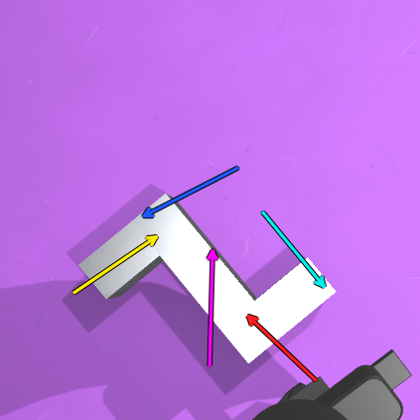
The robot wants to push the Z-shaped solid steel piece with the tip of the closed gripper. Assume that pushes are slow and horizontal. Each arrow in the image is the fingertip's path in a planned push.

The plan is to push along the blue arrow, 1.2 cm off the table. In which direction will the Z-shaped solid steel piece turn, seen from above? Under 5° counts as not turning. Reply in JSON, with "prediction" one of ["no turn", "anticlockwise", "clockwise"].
{"prediction": "anticlockwise"}
